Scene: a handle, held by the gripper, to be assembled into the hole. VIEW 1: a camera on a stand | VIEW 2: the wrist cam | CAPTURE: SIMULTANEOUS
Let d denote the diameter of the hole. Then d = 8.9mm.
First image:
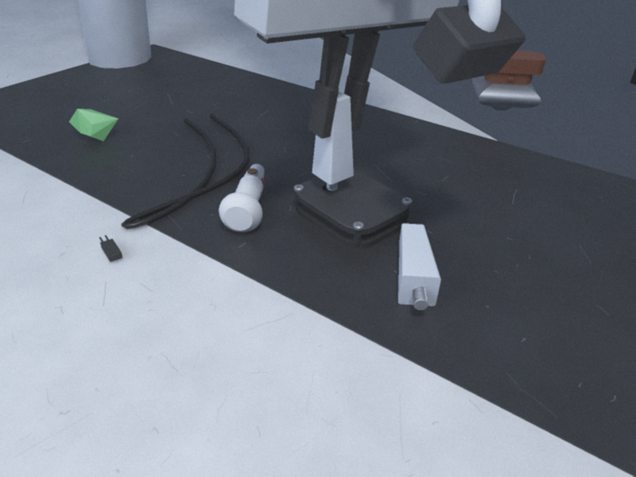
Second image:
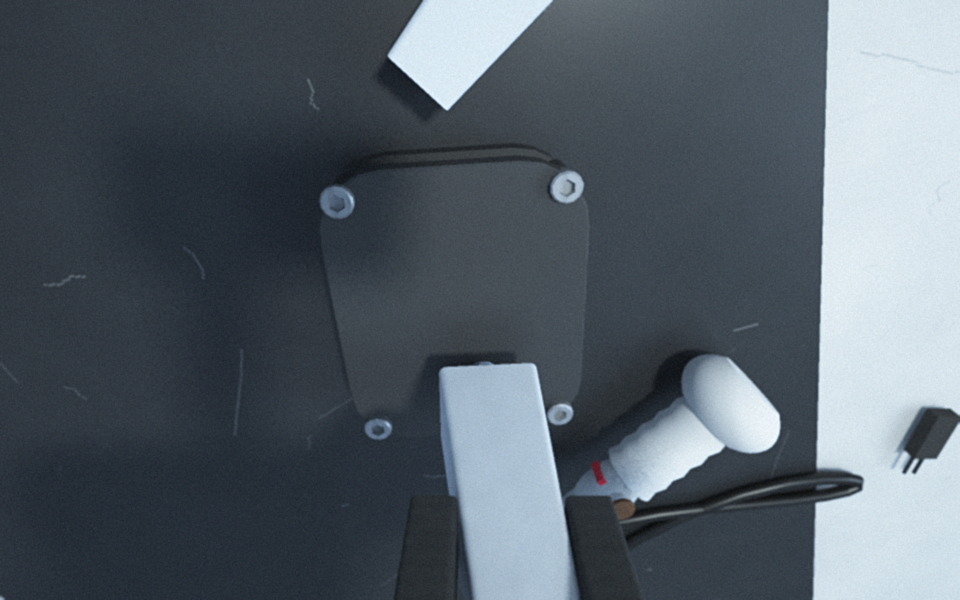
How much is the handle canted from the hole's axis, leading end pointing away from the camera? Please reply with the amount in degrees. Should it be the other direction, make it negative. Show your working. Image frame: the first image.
Leading end at x=332, y=187
50 mm back along its center line: x=334, y=121
If it were straight, that would be at x=335, y=120
The difference has a component of 0.8 px closer to the camera
At about 0.64 px/mm, that's 0.8 / 0.64 = 1.2 mm
Its back end leans asin(1.2 / 50) = 1° that way, so its leading end points farther from the camera
Answer: 1
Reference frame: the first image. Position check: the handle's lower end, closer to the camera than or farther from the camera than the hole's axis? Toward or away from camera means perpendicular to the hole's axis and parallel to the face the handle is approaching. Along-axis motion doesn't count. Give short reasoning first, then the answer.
The first image: leading end at x=332, y=187, hole at x=328, y=187
The second image: leading end at x=482, y=374, hole at x=487, y=380
Let g be the gap along the axis, d the offset away from the first image's camera, and s the offset to the right in the first image
s ≈ 2.4 mm
In the first image it looks 0.0 mm out along the axis: 0.86 g + 0.51 d = 0.0
In the second image it looks -0.9 mm across the axis (right is positive): -0.73 d - 0.68 s = -0.9
Solving: g = 0.6 mm, d = -1.0 mm
Answer: Closer
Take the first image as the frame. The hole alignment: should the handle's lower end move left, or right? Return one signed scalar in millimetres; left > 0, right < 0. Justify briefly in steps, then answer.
Leading end at x=332, y=187, hole at x=328, y=187
Gap along the axis ≈ 0.5 mm
Pushed straight in, it lands at x=332, y=188
Its miss has a component of 3.5 px right
Scale that way ≈ 1.43 px/mm
Offset = 3.5 / 1.43 = 2.4 mm
Answer: 2.4
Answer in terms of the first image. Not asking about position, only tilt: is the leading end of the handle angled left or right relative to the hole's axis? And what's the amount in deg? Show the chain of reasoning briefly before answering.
Leading end at x=332, y=187
50 mm back along its center line: x=334, y=121
If it were straight, that would be at x=335, y=120
The difference has a component of 1.1 px left
At about 1.56 px/mm, that's 1.1 / 1.56 = 0.7 mm
Its back end leans asin(0.7 / 50) = 1° that way, so its leading end points right
Answer: Right, 1°
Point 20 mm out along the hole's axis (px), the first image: x=329, y=162
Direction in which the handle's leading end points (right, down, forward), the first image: [-0.01, 0.79, 0.61]
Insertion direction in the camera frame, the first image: [-0.02, 0.81, 0.59]
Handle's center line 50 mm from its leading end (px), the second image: x=513, y=558
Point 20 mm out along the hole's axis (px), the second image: x=494, y=437
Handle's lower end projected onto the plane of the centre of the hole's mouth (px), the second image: x=482, y=372
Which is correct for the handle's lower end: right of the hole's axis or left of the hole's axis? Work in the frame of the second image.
Left
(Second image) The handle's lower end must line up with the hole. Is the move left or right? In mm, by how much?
Right, 1.0 mm
